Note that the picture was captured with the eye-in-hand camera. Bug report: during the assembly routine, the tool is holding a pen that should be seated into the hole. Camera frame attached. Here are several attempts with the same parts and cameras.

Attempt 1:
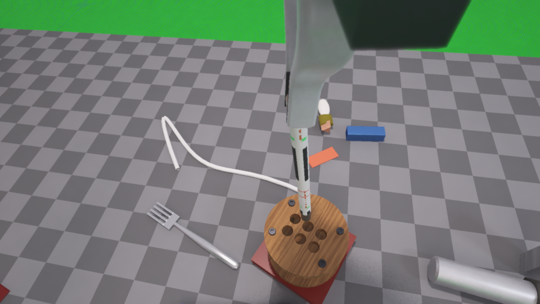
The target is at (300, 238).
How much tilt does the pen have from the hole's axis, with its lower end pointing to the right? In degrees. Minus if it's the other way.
+3

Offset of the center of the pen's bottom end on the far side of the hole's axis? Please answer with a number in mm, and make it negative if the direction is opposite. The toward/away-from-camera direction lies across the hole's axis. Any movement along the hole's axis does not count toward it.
+0.5
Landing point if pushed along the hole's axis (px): (304, 238)

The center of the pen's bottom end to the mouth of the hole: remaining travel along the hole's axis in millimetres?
Can't tell exactly from this far: probably 30 to 59 mm. A closer look would help.

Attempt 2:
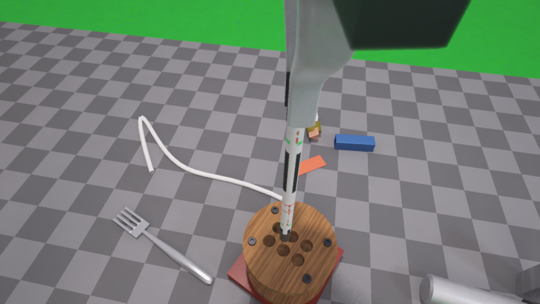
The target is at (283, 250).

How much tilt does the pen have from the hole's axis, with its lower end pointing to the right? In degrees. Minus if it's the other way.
0

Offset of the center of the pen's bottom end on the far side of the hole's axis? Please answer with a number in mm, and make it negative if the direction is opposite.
0.0
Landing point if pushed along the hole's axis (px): (283, 250)
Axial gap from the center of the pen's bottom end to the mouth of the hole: 25.9 mm

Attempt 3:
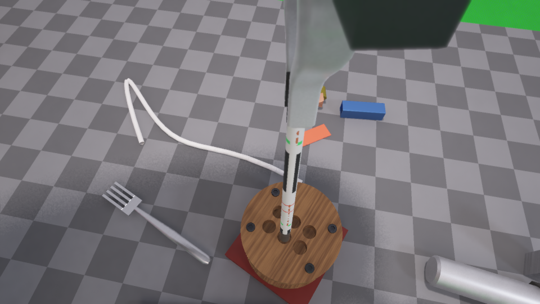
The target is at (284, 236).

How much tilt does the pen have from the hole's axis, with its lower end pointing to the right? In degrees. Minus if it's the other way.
0

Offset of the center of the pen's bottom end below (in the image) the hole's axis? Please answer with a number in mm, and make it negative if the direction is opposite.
+1.4
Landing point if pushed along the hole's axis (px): (284, 238)

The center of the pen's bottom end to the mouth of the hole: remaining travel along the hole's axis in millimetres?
Can't tell exactly when looking along the axis: probably 0 to 11 mm. A side view would help.

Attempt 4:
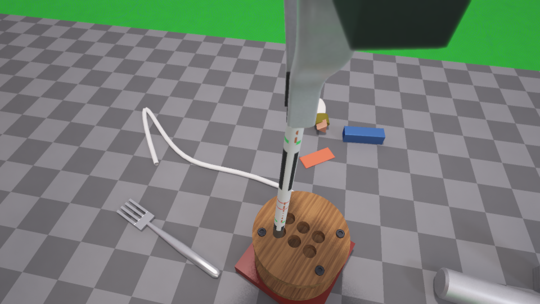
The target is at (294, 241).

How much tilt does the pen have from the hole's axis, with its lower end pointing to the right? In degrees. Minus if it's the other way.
-2
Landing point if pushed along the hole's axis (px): (277, 240)
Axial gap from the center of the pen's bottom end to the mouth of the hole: 13.6 mm

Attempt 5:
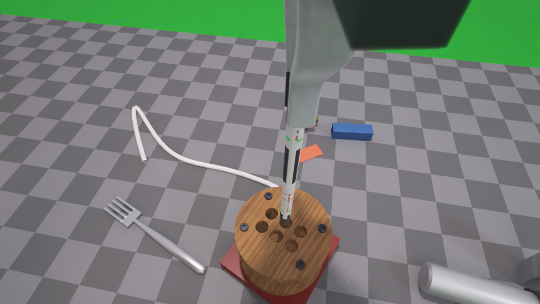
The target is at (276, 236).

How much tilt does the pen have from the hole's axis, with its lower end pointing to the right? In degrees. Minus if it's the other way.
0

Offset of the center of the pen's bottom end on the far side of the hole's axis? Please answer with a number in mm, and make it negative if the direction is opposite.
+7.2
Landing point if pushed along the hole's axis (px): (283, 227)
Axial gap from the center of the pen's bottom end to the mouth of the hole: 12.1 mm

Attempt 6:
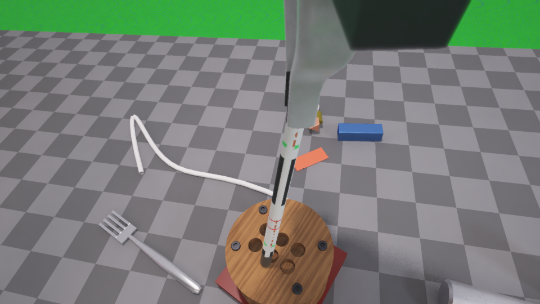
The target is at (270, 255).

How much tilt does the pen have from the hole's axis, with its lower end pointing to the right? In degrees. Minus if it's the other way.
-13

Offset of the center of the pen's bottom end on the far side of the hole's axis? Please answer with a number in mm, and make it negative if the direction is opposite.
-3.8
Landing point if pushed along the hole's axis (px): (265, 262)
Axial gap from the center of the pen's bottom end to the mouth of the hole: 0.8 mm
